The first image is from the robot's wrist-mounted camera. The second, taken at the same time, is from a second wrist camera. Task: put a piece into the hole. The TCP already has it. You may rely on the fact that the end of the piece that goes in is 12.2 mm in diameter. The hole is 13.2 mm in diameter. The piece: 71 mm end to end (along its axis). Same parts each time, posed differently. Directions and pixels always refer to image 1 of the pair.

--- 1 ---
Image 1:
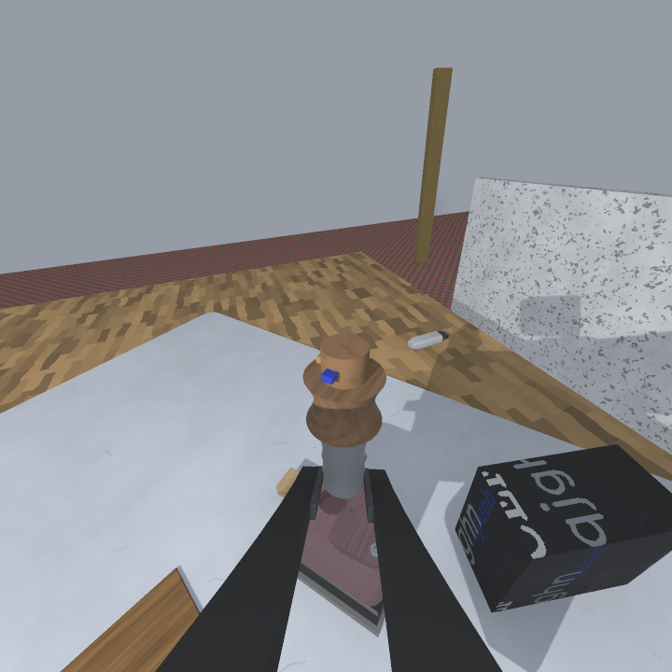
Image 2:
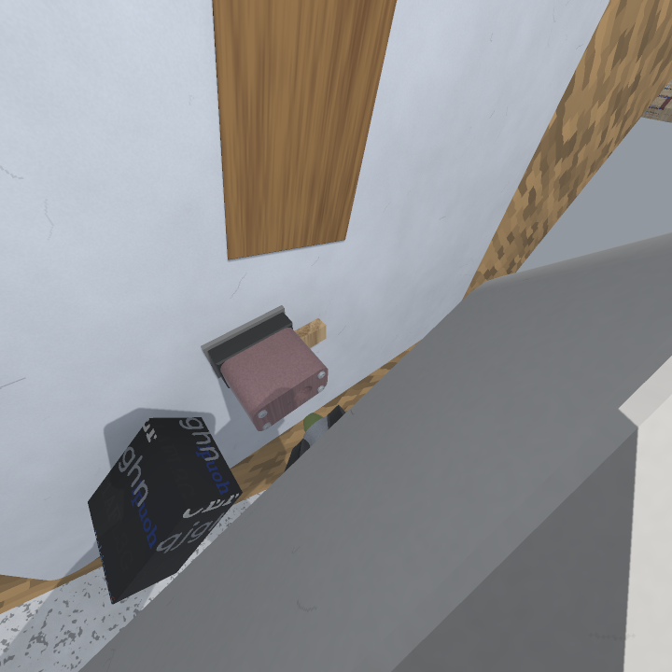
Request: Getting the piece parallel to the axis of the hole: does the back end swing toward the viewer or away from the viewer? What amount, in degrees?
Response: 0°
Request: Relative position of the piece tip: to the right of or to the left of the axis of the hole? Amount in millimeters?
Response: Right, 5 mm
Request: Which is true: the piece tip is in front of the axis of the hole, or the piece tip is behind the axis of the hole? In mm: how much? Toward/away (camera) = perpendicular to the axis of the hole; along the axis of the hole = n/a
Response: In front, 4 mm
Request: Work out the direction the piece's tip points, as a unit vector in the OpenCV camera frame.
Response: [0.00, 0.87, 0.49]

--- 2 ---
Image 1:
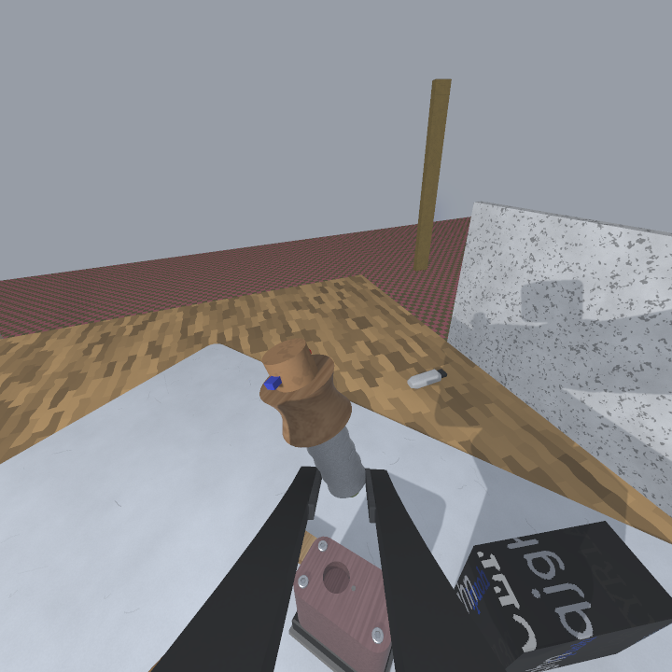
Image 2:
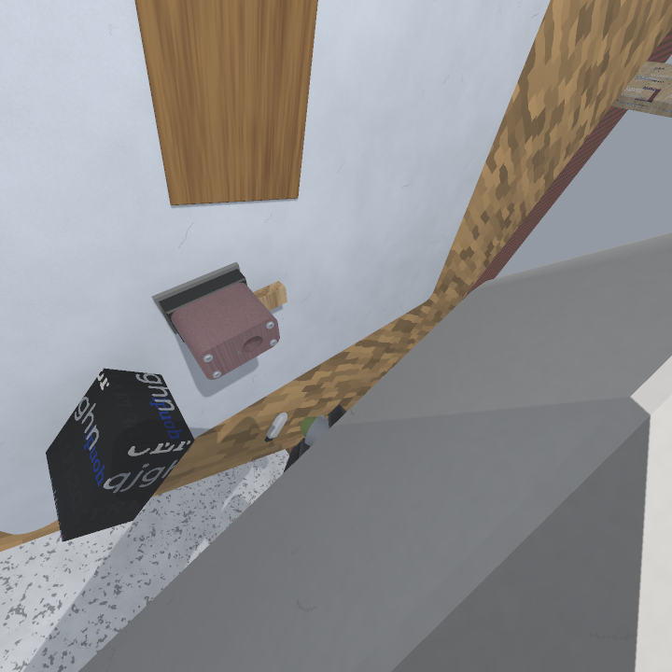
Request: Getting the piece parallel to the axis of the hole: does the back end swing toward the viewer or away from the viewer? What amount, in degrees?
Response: Toward, 2°
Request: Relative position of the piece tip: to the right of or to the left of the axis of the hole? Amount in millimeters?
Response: Right, 7 mm
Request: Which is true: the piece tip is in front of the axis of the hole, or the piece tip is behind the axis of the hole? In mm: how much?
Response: Behind, 9 mm
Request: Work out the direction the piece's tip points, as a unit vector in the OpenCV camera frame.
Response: [0.33, 0.85, 0.42]

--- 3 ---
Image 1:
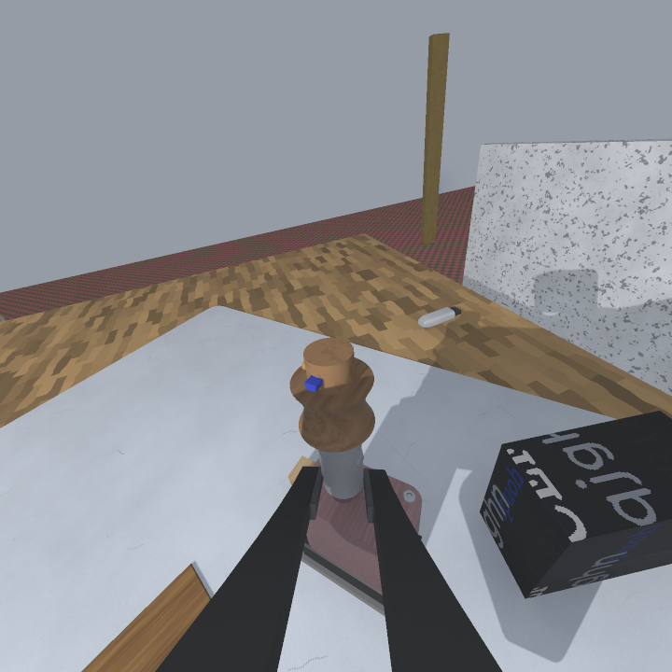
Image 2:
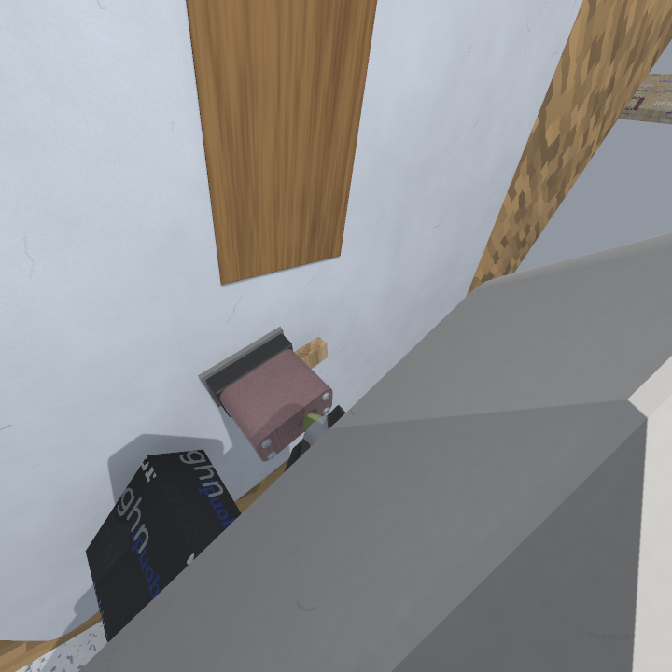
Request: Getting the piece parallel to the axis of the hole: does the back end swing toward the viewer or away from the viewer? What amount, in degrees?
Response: 0°
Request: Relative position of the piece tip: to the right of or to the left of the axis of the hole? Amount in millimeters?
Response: 0 mm
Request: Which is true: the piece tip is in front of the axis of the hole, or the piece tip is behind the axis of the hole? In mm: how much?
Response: 0 mm
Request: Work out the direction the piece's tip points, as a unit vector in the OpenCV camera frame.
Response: [0.09, 0.85, 0.52]

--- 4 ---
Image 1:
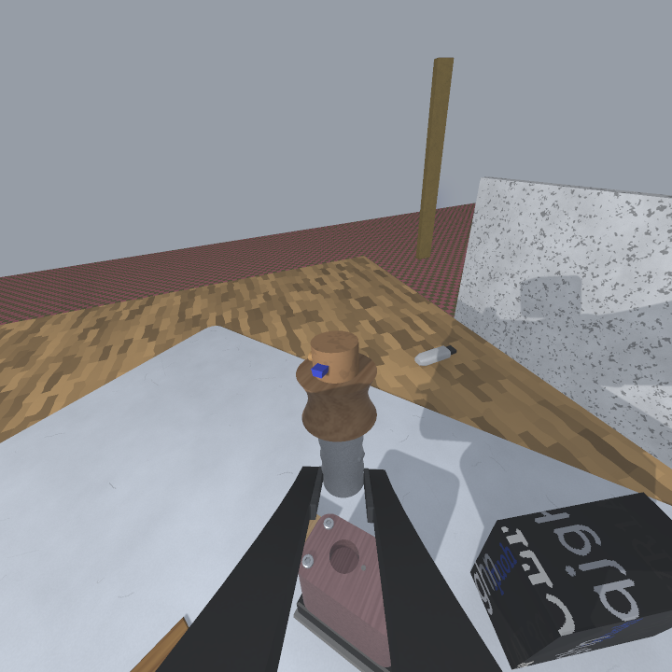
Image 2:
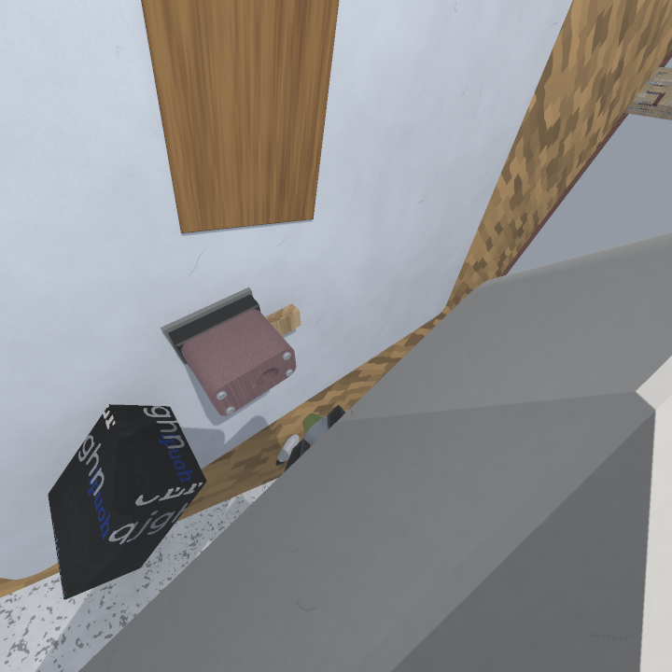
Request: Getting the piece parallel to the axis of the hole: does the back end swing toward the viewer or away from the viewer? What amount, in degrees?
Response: Toward, 4°
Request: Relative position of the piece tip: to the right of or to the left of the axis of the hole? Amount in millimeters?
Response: Right, 1 mm
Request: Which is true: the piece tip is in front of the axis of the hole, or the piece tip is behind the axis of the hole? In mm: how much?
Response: Behind, 12 mm
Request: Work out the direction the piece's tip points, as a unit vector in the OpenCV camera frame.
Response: [0.06, 0.90, 0.44]

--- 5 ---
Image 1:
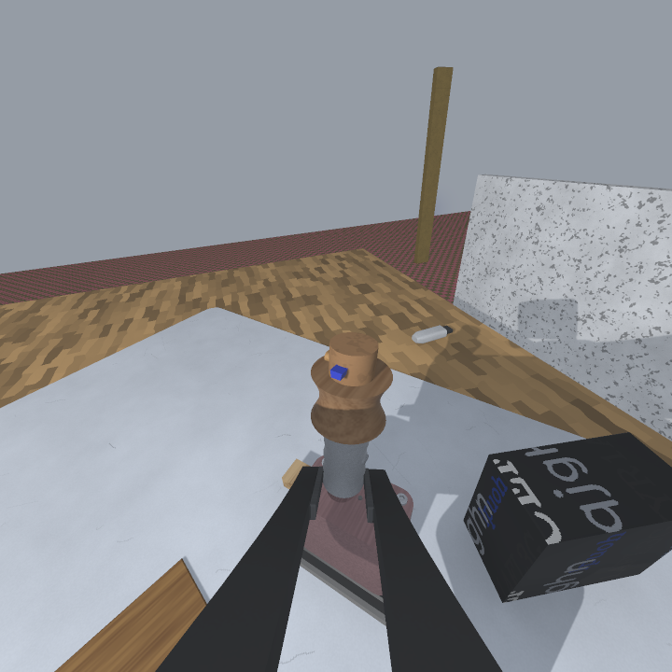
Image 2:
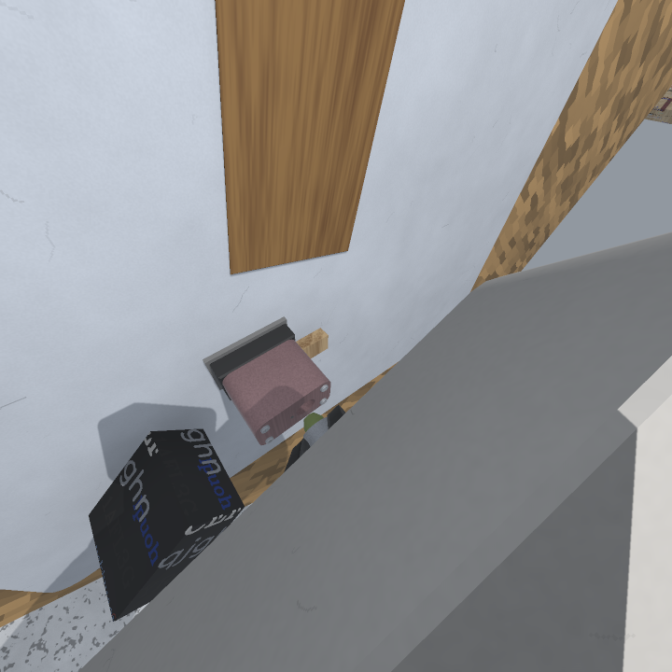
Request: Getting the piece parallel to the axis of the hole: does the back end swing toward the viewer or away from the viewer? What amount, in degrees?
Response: Toward, 1°
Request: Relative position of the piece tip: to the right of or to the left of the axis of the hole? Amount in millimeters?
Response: 0 mm
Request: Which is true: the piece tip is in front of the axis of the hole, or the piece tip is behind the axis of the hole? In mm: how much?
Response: In front, 5 mm
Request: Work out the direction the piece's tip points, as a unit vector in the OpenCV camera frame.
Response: [-0.04, 0.89, 0.46]
